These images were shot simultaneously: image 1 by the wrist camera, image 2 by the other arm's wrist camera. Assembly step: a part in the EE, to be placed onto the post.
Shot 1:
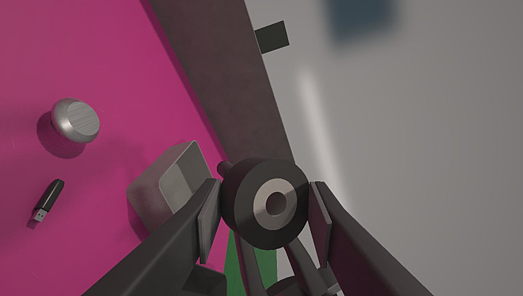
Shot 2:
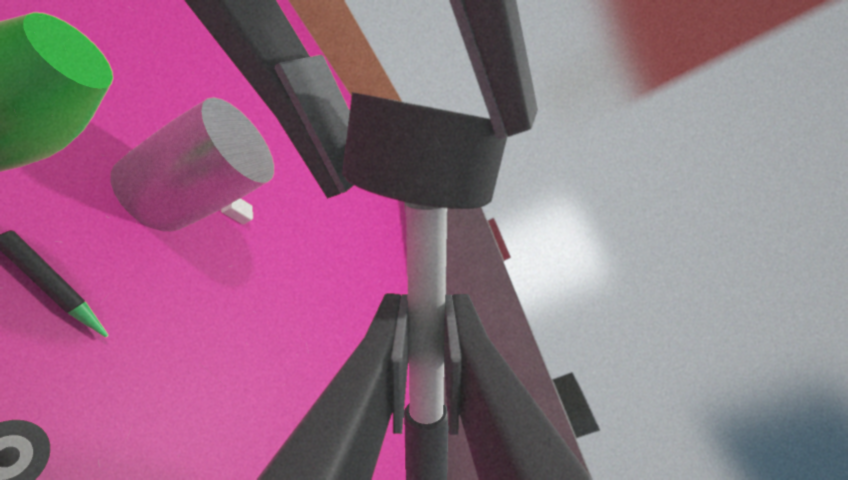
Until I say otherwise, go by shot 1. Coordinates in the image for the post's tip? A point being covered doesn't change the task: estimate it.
(259, 199)

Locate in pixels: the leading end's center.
(254, 195)

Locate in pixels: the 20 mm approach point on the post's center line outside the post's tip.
(276, 213)

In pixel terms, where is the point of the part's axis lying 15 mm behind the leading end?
(272, 202)

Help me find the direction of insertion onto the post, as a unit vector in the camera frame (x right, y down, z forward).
[-0.33, -0.08, 0.94]

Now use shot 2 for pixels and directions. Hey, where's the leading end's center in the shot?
(417, 187)

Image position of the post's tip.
(426, 204)

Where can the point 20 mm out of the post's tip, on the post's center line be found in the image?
(426, 112)

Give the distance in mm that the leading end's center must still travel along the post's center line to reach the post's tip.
3.2 mm

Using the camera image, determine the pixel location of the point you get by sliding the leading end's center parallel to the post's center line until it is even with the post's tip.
(417, 200)

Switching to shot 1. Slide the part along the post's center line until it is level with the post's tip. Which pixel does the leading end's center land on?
(252, 193)

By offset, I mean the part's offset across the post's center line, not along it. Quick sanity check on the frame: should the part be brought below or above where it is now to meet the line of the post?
Below

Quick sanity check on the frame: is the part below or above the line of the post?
Above

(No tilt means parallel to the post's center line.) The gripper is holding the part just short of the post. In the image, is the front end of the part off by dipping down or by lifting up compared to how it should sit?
down

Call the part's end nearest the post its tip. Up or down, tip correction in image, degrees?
Up 4°

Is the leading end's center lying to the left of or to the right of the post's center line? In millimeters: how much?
left, 3.4 mm

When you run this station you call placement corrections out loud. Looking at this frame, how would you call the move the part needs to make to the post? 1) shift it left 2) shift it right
2

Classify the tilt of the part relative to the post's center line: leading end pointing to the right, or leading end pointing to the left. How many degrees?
left, 10°

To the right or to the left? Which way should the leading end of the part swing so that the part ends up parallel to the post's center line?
right
